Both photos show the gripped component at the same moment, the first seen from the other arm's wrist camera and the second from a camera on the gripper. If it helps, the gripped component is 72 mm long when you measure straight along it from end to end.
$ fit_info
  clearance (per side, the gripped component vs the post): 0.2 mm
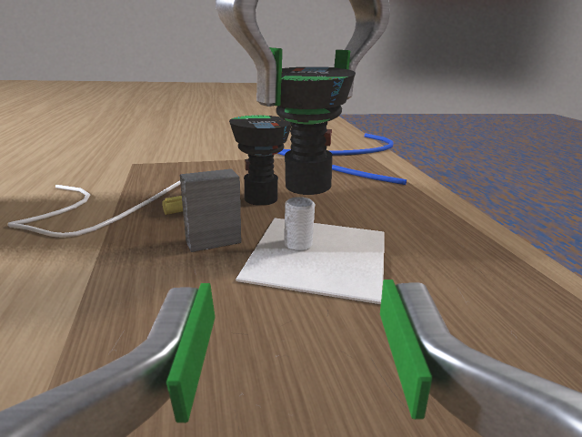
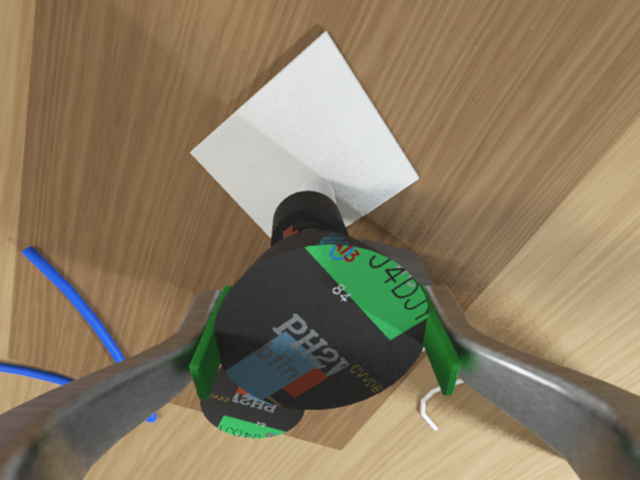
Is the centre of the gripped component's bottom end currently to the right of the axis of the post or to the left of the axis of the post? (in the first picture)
right
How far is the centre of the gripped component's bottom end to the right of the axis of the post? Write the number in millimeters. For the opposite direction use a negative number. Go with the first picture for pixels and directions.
5
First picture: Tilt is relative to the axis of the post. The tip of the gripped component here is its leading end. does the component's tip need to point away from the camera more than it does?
no
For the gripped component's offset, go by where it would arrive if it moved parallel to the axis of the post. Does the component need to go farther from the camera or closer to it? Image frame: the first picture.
Closer to the camera, by 2 mm.
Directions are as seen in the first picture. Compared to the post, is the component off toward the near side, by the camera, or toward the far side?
Toward the far side, 2 mm.
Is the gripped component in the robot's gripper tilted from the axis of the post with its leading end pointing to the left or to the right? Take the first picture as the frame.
right
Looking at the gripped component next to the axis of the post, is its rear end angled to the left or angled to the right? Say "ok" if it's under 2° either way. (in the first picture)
left
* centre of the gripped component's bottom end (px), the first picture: (308, 185)
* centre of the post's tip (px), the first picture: (300, 201)
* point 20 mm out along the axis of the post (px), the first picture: (301, 174)
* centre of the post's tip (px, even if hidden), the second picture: (317, 217)
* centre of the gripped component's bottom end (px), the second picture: (307, 223)
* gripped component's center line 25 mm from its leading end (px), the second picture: (311, 249)
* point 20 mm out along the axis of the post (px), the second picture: (318, 236)
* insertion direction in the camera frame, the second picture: [-0.02, -0.46, 0.89]
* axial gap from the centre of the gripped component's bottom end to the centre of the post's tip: 12 mm
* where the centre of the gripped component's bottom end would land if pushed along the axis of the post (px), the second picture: (307, 213)
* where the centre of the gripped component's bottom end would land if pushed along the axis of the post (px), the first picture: (307, 201)
